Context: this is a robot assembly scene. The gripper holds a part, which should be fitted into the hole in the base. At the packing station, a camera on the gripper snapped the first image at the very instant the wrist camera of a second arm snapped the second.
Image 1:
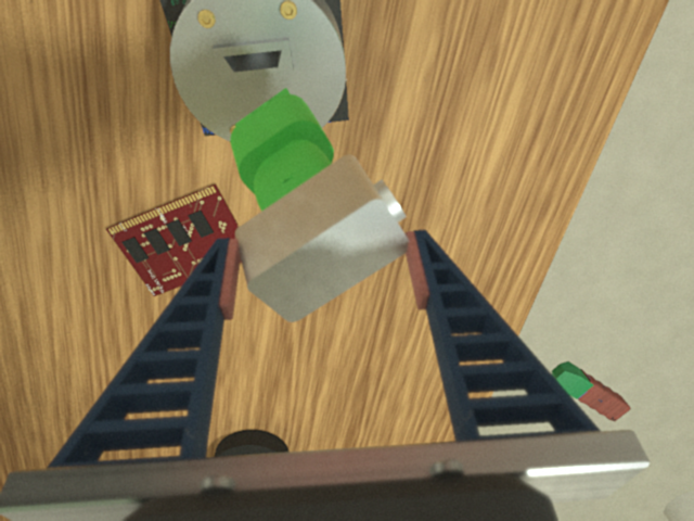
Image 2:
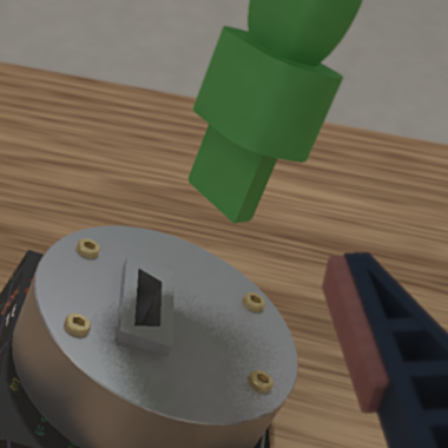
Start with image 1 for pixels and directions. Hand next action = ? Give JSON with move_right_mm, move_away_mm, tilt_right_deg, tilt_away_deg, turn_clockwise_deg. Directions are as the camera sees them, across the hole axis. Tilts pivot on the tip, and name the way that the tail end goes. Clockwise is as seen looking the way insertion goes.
{"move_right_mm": -5.9, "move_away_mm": -5.1, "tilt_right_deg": -12, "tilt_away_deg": 5, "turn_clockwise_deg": 24}
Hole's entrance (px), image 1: (254, 61)
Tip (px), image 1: (265, 112)
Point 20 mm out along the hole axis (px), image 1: (251, 83)
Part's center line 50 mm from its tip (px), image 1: (296, 184)
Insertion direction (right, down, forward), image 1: [-0.09, -0.72, 0.69]
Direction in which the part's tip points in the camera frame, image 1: [-0.31, -0.66, 0.69]
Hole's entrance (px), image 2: (148, 299)
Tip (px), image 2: (220, 203)
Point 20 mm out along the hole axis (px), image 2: (178, 240)
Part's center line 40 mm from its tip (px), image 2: (286, 41)
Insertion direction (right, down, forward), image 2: [-0.34, 0.71, 0.62]
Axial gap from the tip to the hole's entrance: 31.0 mm
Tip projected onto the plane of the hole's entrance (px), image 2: (172, 297)
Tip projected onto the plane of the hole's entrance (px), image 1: (267, 76)
